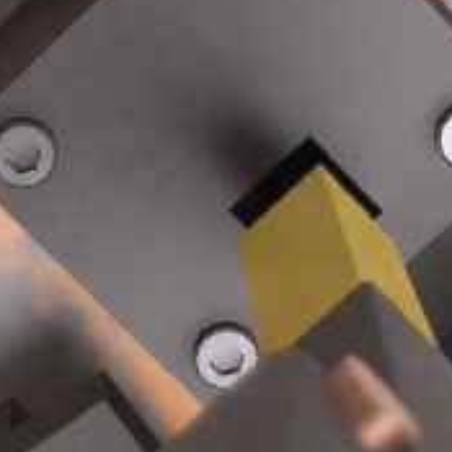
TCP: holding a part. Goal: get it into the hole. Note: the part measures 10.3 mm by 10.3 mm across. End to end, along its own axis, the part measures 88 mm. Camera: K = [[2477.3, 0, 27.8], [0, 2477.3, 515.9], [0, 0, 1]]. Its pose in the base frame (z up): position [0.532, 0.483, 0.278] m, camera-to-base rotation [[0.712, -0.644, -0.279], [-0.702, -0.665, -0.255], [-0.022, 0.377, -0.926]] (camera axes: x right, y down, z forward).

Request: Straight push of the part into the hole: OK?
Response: Yes. It's lined up and straight, so push it straight in.
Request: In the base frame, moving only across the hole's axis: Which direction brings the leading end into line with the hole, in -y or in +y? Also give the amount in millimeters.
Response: 0 mm
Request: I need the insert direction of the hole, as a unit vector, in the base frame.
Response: [0.00, 0.00, -1.00]
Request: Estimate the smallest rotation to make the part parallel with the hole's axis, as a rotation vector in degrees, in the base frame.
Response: [0, 0, 0]
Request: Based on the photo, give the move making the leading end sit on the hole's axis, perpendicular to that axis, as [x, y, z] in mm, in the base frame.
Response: [-0.1, 0.0, 0.0]
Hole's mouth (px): (305, 211)
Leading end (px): (315, 240)
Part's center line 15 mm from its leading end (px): (330, 287)
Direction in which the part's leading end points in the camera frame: [0.02, -0.38, 0.92]
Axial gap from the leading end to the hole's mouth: 11 mm
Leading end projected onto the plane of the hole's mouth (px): (306, 210)
